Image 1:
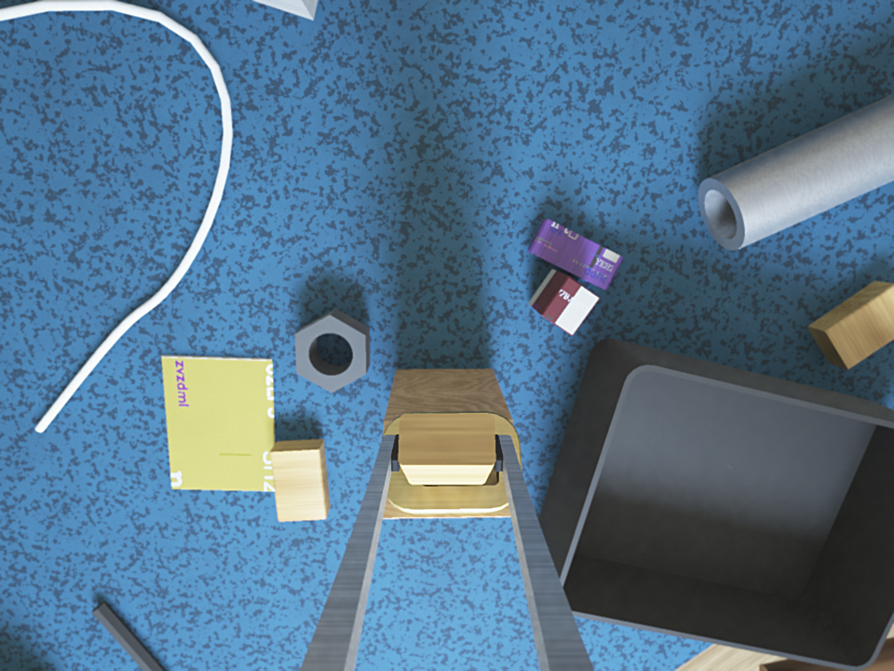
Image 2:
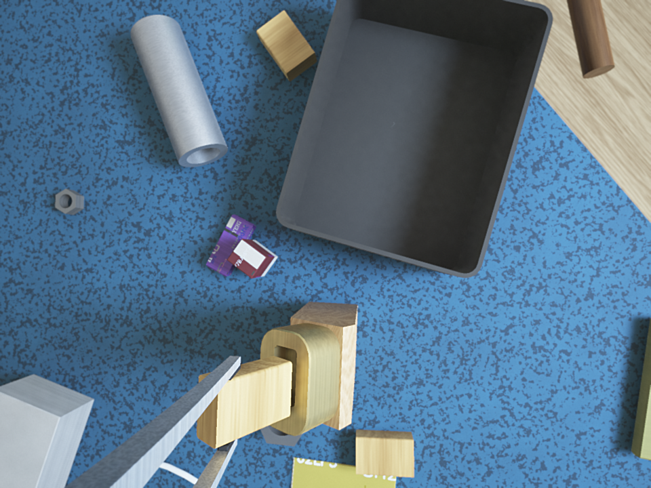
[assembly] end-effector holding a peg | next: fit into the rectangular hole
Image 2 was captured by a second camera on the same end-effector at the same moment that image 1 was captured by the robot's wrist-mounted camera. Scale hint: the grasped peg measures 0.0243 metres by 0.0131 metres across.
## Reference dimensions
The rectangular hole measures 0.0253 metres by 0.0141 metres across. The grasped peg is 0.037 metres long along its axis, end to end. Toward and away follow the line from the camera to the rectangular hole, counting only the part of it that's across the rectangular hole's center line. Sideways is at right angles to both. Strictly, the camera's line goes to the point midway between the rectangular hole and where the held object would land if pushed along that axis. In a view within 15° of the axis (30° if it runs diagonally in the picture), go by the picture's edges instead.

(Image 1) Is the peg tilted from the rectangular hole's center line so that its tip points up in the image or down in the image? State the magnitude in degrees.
down, 2°
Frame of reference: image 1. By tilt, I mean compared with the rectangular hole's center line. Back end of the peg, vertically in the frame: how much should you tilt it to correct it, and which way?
2°, down
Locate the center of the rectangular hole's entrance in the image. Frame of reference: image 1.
(459, 463)
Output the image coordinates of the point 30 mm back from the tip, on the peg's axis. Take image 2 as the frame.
(223, 405)
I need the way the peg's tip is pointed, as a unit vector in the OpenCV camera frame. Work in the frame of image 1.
[0.00, 0.38, 0.92]
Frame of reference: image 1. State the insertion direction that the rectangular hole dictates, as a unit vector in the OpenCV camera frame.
[-0.02, 0.34, 0.94]
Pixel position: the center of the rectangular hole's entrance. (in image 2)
(284, 375)
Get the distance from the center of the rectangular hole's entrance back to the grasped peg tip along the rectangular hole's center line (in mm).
2.1 mm
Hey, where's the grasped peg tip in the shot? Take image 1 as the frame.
(446, 462)
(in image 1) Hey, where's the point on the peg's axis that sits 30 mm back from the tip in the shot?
(446, 444)
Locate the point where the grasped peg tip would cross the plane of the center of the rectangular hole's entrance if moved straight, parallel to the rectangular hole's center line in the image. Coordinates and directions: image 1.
(446, 463)
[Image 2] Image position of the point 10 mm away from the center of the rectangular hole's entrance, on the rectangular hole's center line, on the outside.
(268, 380)
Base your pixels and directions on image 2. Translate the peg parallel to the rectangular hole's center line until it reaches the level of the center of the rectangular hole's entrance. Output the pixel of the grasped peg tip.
(284, 384)
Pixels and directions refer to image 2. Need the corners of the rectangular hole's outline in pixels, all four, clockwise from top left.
(274, 344), (297, 350), (294, 408), (272, 399)
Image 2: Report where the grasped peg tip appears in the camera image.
(280, 385)
